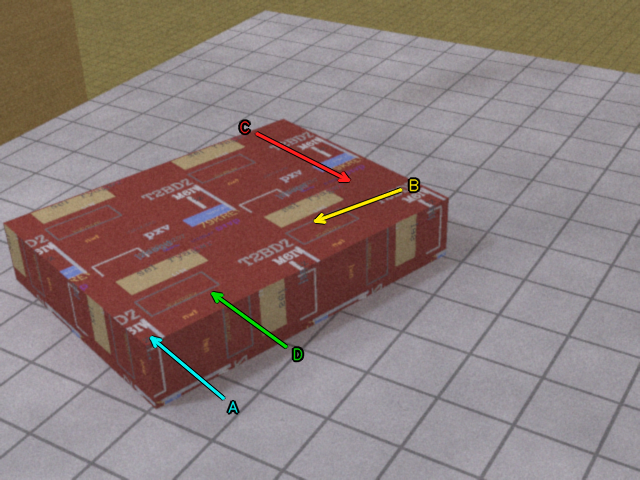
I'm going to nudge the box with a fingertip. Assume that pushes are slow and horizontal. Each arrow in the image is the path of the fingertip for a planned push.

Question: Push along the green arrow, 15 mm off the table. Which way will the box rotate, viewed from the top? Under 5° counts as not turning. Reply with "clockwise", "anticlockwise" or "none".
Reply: clockwise
